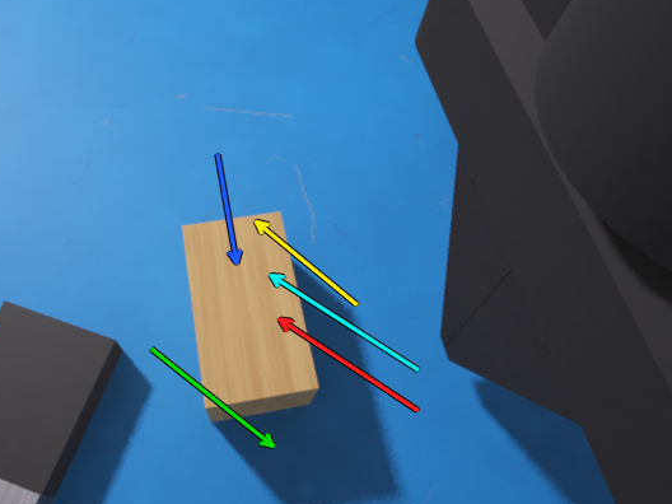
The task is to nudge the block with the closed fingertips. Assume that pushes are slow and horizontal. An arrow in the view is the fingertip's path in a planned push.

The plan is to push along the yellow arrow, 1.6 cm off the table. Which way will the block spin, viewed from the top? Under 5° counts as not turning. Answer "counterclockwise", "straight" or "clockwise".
counterclockwise

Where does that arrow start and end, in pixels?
From (356, 303) to (256, 222)
